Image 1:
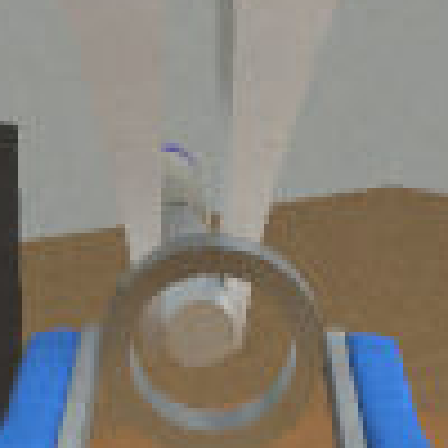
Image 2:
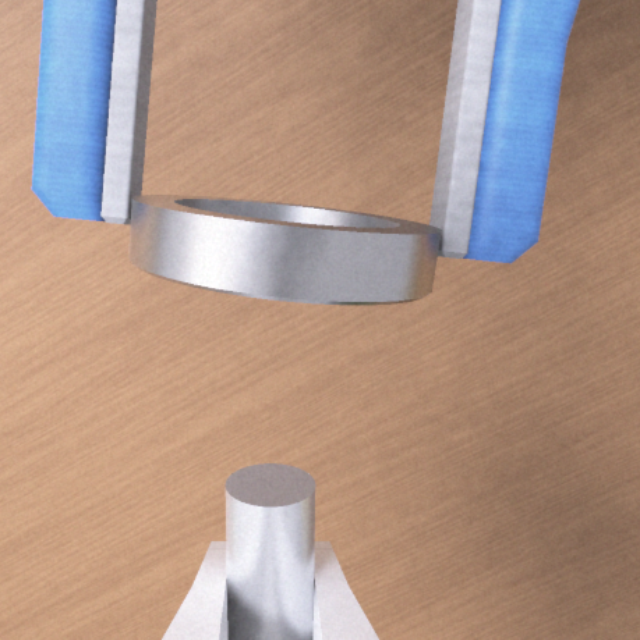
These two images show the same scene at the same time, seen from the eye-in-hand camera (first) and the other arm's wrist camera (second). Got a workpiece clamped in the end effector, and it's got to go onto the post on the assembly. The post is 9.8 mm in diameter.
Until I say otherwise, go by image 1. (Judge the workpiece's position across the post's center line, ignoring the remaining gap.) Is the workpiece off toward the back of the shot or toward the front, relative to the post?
Toward the front
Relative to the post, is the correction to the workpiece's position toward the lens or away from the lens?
Away from the lens
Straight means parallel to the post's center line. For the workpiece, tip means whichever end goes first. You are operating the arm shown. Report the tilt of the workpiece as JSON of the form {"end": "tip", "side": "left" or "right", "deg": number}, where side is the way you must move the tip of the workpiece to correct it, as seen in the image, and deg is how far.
{"end": "tip", "side": "left", "deg": 6}
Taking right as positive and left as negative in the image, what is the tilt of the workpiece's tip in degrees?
6°
